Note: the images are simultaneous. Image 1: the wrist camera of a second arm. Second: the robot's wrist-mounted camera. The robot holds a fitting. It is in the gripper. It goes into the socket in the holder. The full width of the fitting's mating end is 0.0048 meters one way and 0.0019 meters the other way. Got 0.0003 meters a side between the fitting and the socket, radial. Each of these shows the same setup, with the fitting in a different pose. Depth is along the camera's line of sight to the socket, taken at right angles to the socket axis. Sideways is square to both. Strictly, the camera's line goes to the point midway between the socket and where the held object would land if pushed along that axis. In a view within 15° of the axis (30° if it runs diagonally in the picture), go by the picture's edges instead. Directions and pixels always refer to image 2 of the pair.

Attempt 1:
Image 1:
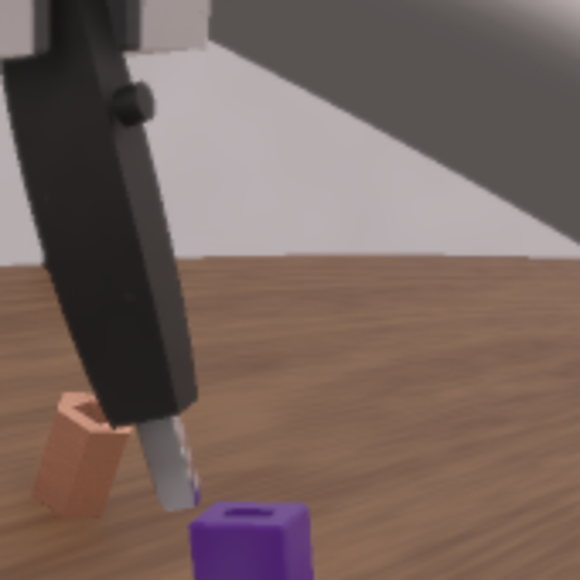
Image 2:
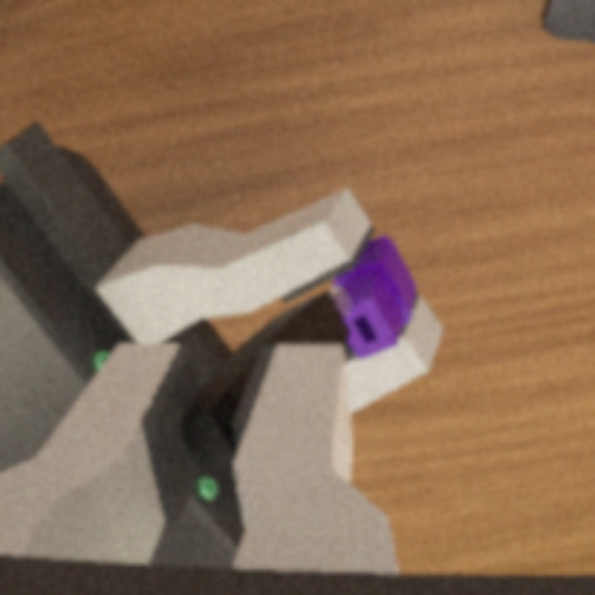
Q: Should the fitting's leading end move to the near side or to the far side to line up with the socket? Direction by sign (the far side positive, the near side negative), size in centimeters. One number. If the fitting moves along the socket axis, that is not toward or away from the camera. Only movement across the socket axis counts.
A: 0.53
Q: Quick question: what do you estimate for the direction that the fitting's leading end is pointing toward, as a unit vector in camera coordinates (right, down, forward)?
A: [0.13, -0.36, 0.92]

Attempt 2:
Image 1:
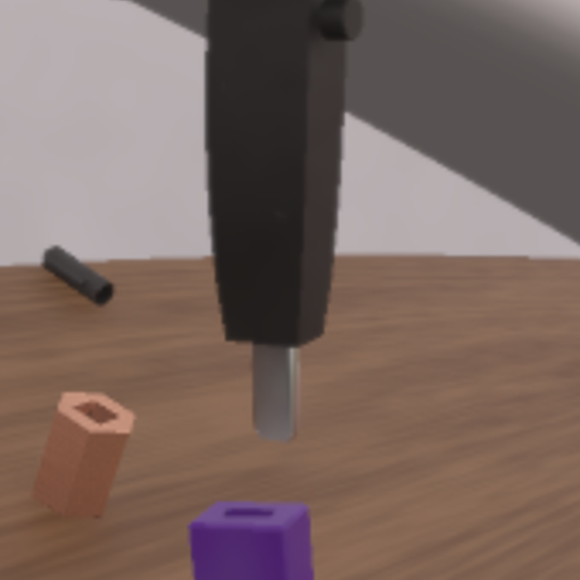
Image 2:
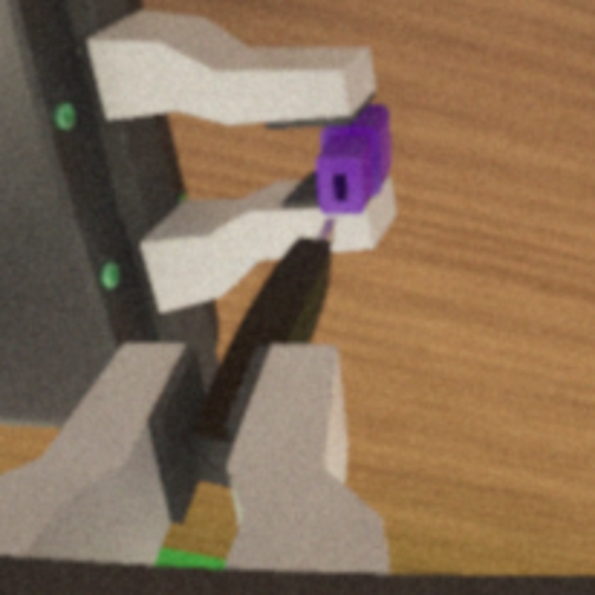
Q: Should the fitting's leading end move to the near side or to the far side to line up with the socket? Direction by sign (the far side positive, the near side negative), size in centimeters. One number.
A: -0.35
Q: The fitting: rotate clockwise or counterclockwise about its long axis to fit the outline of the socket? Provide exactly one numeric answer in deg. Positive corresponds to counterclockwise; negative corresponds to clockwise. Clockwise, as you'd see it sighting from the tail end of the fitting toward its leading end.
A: 8
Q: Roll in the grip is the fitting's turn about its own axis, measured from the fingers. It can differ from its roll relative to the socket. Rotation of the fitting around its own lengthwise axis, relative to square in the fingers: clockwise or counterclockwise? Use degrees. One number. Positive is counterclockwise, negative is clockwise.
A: -8
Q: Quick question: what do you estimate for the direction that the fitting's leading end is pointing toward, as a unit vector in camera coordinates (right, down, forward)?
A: [0.11, -0.59, 0.80]

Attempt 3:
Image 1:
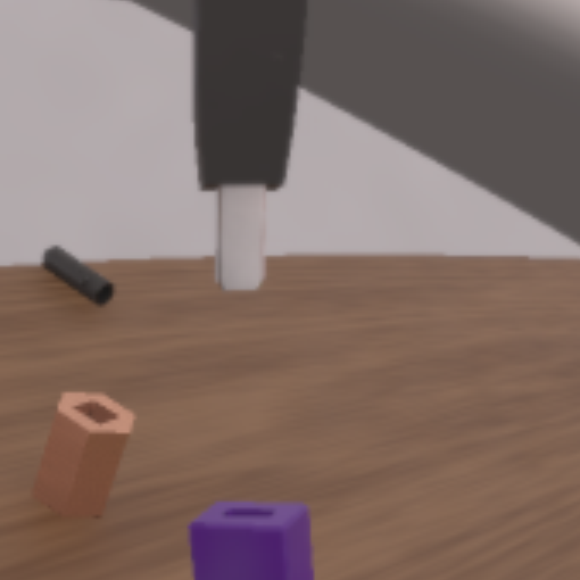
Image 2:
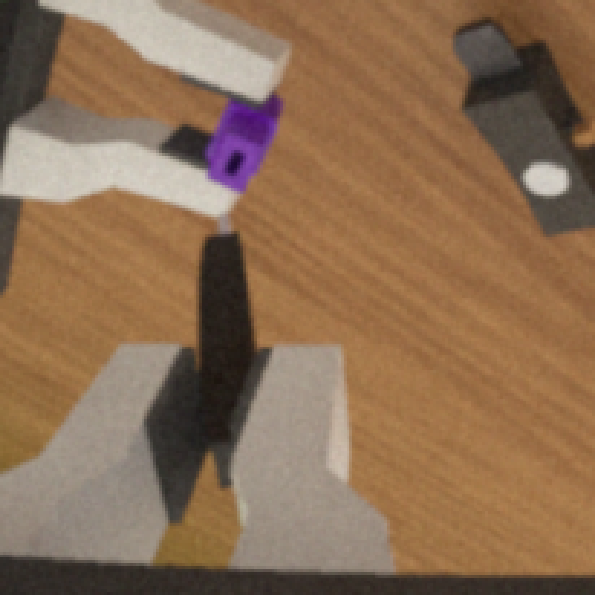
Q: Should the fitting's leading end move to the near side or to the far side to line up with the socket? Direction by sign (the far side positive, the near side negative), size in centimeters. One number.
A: -0.01
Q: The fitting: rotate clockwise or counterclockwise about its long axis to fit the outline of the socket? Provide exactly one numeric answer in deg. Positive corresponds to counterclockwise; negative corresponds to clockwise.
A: -29
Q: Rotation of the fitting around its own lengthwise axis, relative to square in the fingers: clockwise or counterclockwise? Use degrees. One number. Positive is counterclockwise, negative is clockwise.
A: -1
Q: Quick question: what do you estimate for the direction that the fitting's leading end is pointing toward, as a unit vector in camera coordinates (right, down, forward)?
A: [-0.25, -0.61, 0.75]

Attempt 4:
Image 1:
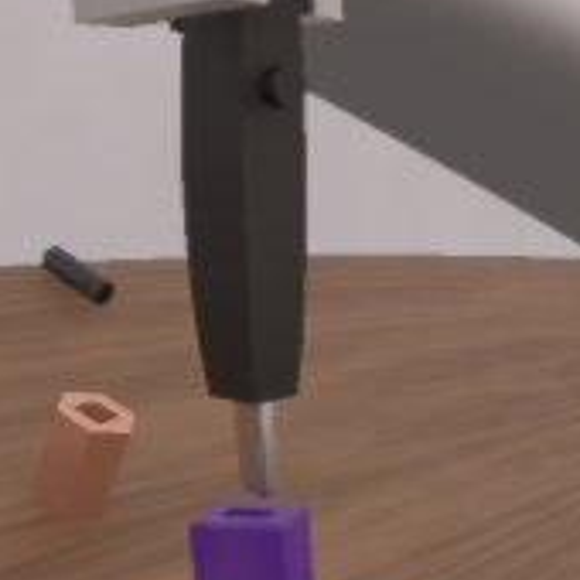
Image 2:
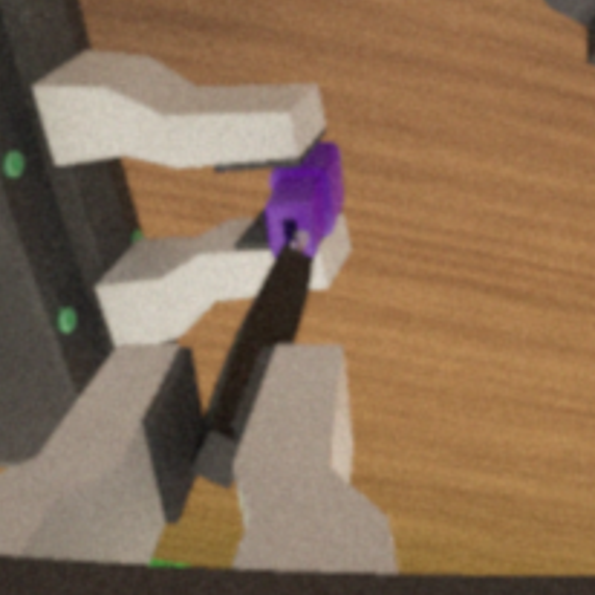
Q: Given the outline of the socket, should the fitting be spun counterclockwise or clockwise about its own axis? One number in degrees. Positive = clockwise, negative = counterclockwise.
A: -32
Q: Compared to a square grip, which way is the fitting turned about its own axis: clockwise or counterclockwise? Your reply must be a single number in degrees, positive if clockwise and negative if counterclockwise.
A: 31
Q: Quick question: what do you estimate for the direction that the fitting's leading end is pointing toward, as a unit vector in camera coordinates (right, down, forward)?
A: [-0.01, -0.55, 0.83]

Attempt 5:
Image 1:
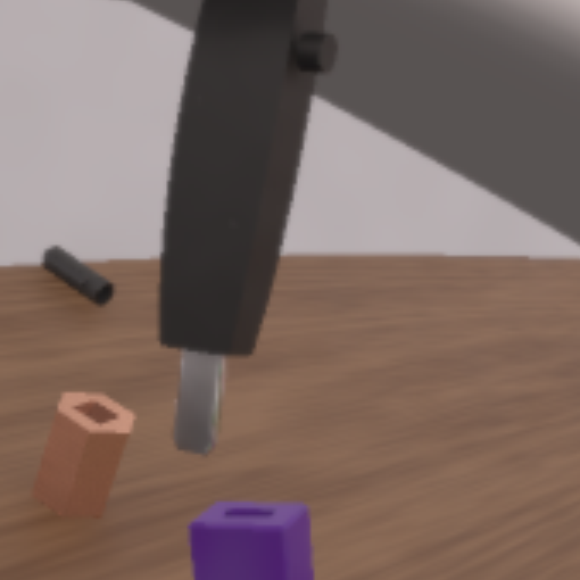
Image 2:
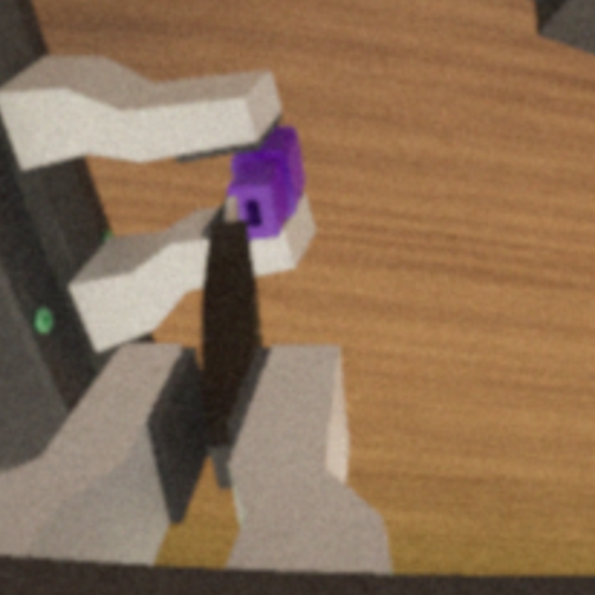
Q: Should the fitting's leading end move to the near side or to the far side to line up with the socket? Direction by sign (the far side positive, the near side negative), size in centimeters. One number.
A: 0.37
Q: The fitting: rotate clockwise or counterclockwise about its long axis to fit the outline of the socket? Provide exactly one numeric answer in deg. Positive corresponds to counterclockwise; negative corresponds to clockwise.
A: 4
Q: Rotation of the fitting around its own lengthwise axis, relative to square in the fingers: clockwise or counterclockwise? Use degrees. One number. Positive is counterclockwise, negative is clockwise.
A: -1
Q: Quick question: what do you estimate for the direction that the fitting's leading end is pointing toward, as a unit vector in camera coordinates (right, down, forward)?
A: [-0.21, -0.66, 0.72]
